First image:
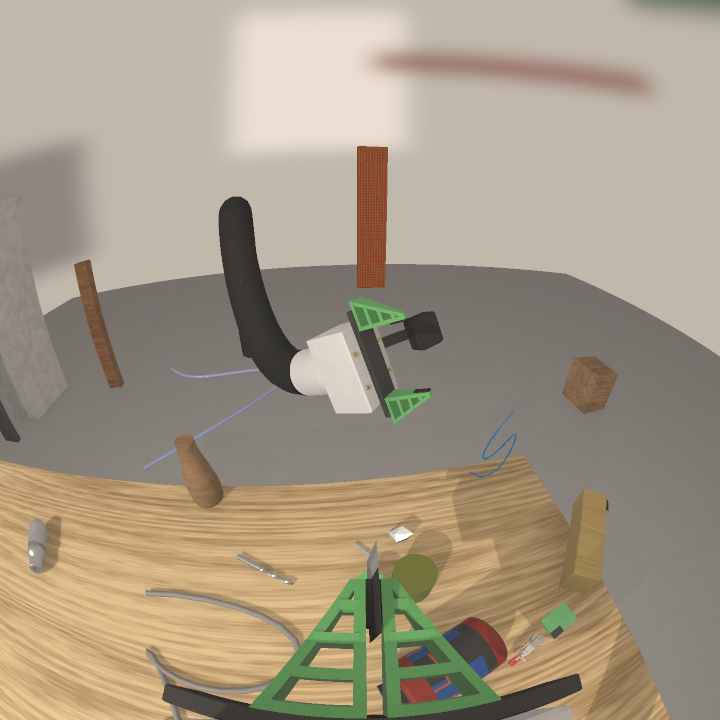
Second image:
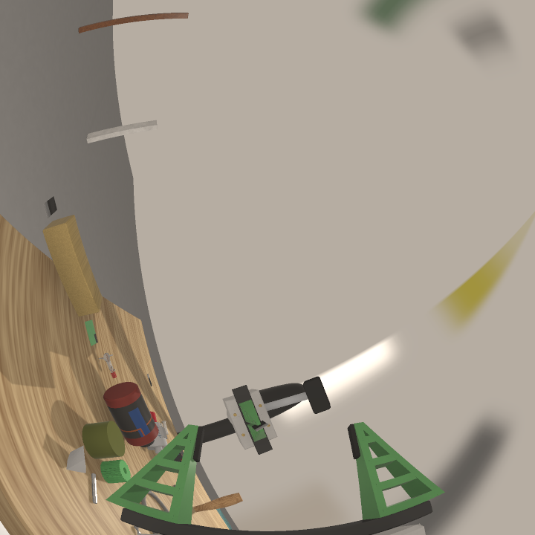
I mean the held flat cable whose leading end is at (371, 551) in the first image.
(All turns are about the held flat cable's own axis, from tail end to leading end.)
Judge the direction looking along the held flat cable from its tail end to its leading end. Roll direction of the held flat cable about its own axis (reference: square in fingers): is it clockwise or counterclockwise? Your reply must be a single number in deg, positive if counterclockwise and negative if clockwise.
-9
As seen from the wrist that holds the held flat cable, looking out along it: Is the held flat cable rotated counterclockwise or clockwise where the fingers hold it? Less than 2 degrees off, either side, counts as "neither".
Clockwise
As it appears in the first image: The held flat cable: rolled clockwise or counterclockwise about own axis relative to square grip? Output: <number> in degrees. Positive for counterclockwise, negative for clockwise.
-9
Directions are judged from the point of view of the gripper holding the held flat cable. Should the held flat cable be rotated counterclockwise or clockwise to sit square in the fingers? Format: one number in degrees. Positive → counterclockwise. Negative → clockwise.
9
